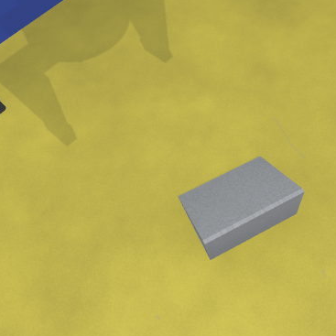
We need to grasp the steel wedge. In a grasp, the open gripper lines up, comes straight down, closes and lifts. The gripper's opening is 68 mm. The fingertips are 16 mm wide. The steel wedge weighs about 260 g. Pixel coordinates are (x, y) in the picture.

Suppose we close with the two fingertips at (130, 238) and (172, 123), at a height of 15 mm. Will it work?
No.
